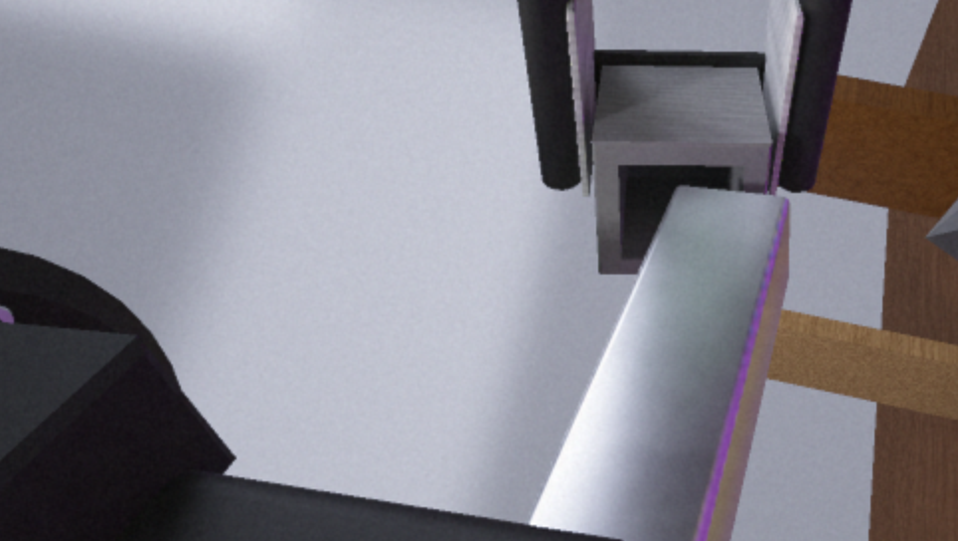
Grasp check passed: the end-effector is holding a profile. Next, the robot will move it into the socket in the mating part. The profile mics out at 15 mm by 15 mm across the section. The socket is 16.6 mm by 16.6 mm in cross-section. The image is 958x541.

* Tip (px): (732, 236)
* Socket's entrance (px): (680, 214)
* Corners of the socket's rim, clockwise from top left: (618, 164), (745, 166), (736, 260), (621, 259)
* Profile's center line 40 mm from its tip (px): (642, 513)
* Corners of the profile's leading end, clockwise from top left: (674, 184), (790, 197), (788, 285), (681, 271)
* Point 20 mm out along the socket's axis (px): (683, 323)
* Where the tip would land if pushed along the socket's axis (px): (730, 214)
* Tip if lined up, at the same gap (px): (680, 236)

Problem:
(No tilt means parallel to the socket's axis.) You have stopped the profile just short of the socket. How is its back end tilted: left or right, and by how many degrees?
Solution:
Left, 16°

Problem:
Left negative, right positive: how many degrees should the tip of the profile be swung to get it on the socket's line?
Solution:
-16°

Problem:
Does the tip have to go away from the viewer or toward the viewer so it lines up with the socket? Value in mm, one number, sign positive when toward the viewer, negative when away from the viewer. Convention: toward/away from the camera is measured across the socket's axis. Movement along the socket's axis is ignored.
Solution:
0.5

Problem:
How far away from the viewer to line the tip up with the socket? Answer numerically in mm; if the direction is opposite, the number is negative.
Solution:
-0.5

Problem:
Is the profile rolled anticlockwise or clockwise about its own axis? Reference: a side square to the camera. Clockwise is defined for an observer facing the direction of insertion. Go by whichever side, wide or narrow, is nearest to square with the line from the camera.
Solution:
Anticlockwise

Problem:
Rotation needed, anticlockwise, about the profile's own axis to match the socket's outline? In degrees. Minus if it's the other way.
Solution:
-5

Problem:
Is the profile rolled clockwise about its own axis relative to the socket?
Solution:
No

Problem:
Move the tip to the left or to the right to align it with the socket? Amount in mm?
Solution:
Left, 6.8 mm

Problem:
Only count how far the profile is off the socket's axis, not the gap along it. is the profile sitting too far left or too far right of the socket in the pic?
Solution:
too far right
